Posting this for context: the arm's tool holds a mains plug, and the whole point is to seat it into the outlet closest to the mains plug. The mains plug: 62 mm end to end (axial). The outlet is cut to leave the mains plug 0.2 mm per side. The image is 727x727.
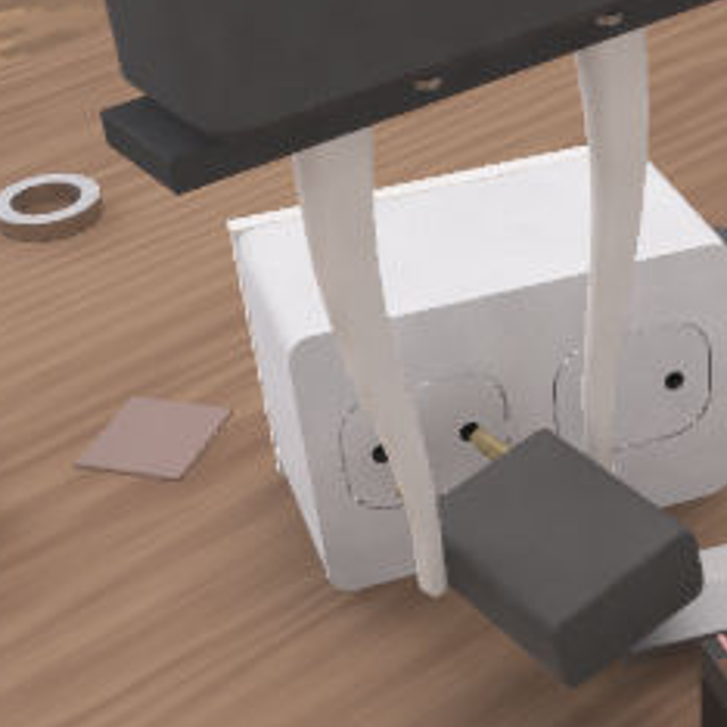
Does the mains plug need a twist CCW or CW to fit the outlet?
It needs a 10.8° twist CW.
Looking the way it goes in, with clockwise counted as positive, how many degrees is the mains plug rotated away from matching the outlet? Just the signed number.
-10.8
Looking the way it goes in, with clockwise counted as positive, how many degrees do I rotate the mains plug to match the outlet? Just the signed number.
+10.8
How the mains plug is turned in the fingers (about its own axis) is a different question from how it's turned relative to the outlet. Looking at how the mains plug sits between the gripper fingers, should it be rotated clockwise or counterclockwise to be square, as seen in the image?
Clockwise
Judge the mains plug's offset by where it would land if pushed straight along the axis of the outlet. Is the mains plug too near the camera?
Yes
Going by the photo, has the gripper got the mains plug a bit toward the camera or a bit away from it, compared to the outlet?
A bit toward the camera, 2.1 mm.
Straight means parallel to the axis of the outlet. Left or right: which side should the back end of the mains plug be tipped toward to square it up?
Left
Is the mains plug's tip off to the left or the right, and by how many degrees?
The left, 16.8°
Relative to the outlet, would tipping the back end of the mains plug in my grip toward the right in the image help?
No
